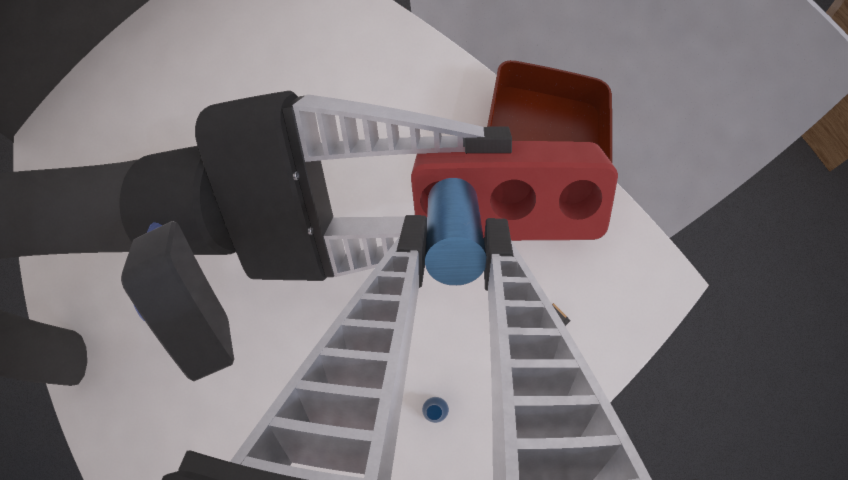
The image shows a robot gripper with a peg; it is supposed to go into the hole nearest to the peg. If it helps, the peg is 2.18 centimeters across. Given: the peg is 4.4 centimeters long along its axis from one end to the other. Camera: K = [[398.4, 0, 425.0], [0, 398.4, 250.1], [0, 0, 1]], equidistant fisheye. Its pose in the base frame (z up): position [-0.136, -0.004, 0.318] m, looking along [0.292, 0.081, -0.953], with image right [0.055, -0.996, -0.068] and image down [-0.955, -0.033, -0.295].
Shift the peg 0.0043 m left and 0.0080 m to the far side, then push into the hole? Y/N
No. Swing the peg's rear end 3° left, pivoting on its tip. Then make that move, and guide it straight in.
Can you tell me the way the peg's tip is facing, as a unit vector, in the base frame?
[0.81, 0.05, -0.59]
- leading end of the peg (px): (452, 199)
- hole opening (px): (443, 201)
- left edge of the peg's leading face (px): (428, 198)
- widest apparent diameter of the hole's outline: 46 px
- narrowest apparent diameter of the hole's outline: 40 px
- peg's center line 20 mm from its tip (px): (454, 224)
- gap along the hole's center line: 0.0119 m
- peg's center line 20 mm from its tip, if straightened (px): (451, 224)
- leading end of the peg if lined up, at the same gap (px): (441, 214)
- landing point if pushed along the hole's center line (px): (453, 187)
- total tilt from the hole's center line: 3°
